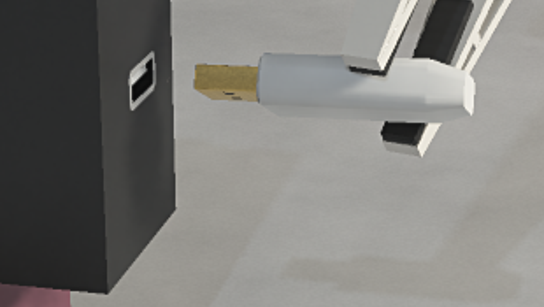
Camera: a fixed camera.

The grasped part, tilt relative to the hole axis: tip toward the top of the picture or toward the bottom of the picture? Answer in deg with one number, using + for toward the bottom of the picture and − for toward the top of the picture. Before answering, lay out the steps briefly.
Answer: Tip at x=203, y=82
30 mm back along its center line: x=369, y=89
If it were straight, that would be at x=369, y=93
The difference has a component of 4.1 px toward the top of the picture
At about 5.78 px/mm, that's 4.1 / 5.78 = 0.7 mm
Its back end leans asin(0.7 / 30) = 1° that way, so its tip points toward the bottom of the picture
Answer: 1
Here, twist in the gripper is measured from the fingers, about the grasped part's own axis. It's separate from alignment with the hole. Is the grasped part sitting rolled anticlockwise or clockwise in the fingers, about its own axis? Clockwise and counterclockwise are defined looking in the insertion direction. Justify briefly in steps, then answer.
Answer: Across its tip, its midline runs from x=202, y=94 to x=204, y=69
Square in the fingers, that would run from x=200, y=92 to x=205, y=71
So it's rolled about 25° anticlockwise
Answer: Anticlockwise
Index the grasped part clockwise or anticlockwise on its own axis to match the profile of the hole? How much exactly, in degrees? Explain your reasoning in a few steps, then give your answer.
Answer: Across its tip, its midline runs from x=202, y=94 to x=204, y=69
Matched to the hole, that would run from x=203, y=94 to x=202, y=69
So it's rolled about 27° clockwise
Answer: 27° anticlockwise
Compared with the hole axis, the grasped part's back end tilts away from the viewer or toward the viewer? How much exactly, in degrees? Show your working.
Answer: If it were straight, the grasped part would be seen about 75° from end-on
It's seen about 74° from end-on
Its back end leans 75 - 74 = 1° toward the viewer, so its tip points away from the viewer
Answer: 1° toward
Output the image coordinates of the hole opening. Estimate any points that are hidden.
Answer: x=142, y=80
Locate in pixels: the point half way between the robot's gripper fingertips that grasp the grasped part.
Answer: x=382, y=107
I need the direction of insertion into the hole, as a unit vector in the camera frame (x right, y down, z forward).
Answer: [-0.96, -0.07, 0.28]
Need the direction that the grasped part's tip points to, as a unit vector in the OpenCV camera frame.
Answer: [-0.96, -0.04, 0.28]
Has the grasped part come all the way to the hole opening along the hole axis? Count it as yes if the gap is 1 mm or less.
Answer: No
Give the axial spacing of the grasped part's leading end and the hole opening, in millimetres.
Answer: 10.6
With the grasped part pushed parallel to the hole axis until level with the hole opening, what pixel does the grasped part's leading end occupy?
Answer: x=146, y=78
